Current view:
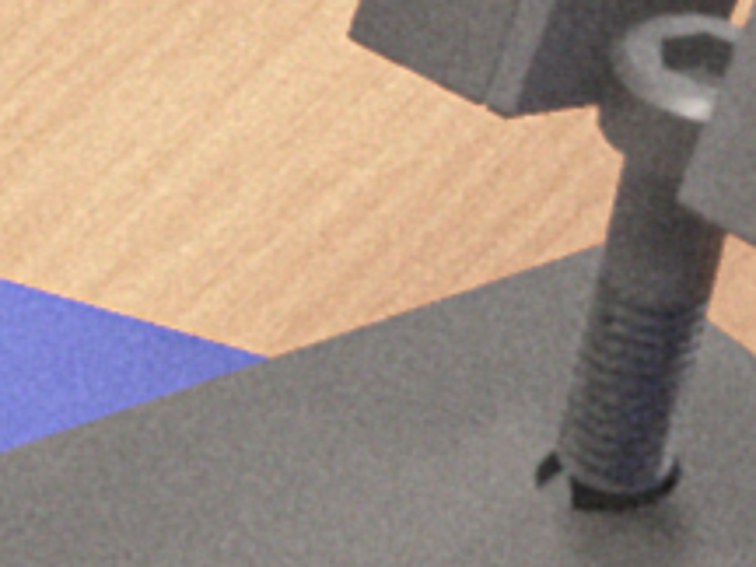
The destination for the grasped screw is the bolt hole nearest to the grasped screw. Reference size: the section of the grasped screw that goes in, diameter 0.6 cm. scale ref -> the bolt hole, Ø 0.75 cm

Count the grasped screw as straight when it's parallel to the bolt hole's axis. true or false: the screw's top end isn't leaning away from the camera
true
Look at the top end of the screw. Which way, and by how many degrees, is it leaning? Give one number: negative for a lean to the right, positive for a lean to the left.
-13°
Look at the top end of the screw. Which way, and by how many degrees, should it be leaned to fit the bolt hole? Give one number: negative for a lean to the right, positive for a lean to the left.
+13°
